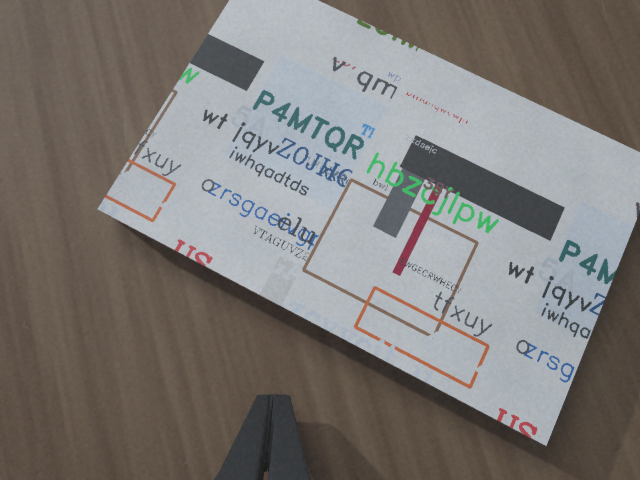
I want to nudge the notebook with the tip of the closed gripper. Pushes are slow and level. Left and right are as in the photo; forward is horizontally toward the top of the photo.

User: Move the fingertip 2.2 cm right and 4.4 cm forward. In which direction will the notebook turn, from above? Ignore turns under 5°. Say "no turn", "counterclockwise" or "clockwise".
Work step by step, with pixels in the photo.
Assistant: The push goes from (273, 398) to (351, 241).
In the photo, it goes mostly up.
The center of mass is at (381, 190).
The push's line passes through the center of mass.
Pushing up, through the center of mass, slides it with almost no turn.
Answer: no turn
